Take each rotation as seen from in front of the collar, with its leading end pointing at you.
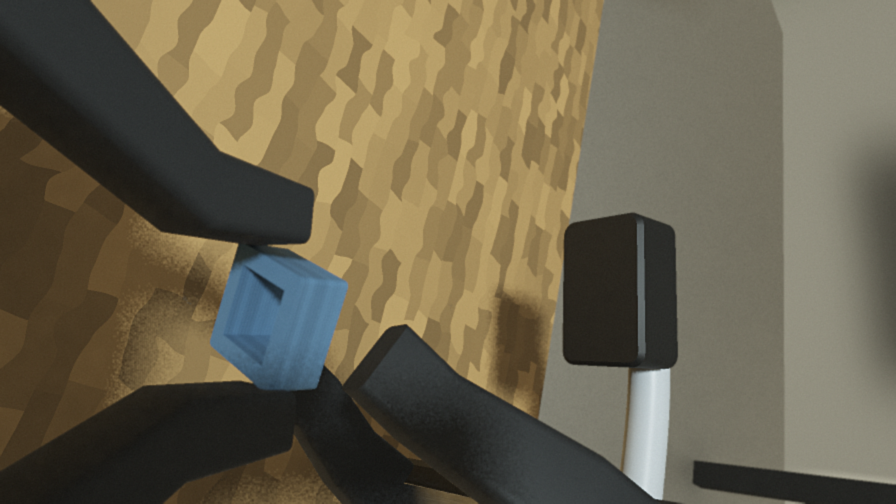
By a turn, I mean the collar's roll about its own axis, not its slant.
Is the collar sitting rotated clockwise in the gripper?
no
